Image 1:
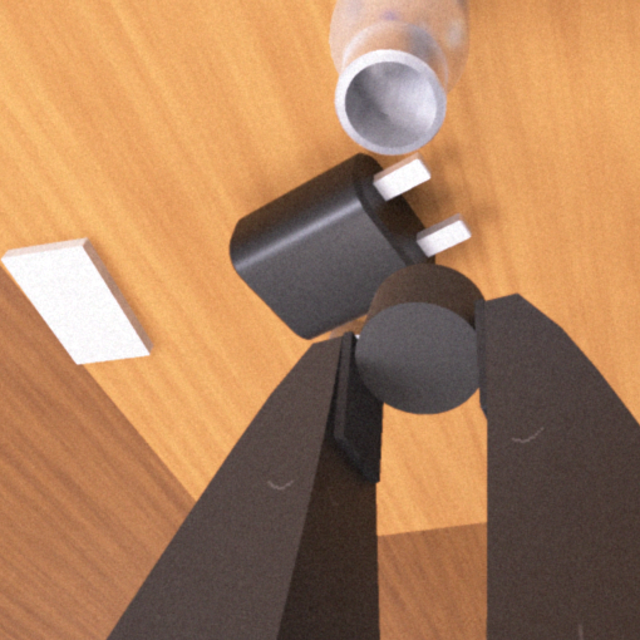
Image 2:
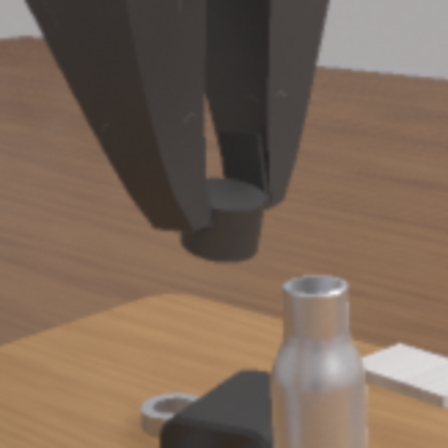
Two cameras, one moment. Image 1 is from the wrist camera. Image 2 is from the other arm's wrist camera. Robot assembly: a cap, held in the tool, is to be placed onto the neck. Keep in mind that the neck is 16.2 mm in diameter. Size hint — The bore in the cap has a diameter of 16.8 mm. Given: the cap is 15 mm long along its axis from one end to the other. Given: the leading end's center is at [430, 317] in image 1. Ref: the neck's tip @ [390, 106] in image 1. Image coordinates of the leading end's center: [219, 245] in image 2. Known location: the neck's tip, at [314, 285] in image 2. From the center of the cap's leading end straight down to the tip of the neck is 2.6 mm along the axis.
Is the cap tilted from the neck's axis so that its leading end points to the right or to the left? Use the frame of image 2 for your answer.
left
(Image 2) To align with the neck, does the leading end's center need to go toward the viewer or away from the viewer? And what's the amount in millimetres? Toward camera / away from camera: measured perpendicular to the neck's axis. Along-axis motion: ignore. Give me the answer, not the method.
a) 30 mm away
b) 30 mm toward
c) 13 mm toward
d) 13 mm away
b
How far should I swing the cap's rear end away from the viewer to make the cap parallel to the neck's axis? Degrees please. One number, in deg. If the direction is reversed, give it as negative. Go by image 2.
10
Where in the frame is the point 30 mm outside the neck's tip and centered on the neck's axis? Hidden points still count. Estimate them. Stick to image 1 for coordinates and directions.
[372, 225]
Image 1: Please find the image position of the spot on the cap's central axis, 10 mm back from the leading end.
[423, 345]
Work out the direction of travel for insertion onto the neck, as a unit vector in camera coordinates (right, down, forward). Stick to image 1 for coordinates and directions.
[0.03, -0.68, 0.73]
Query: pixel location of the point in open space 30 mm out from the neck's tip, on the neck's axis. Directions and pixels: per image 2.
[309, 165]
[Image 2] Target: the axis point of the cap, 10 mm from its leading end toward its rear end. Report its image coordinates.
[223, 211]
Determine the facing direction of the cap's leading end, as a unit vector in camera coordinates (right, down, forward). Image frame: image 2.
[-0.14, 0.92, 0.36]
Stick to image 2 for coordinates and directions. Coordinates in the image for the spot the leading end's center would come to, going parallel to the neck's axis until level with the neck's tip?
[219, 254]
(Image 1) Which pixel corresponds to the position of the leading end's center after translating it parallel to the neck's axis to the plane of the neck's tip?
[430, 307]
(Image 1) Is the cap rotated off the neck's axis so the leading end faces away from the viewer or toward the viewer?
away
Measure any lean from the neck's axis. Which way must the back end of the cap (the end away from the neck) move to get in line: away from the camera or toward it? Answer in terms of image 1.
Away from the camera
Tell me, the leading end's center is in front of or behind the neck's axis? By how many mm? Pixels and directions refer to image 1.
37 mm behind
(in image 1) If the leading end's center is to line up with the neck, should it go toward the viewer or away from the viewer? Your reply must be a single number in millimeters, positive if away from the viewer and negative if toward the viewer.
-37
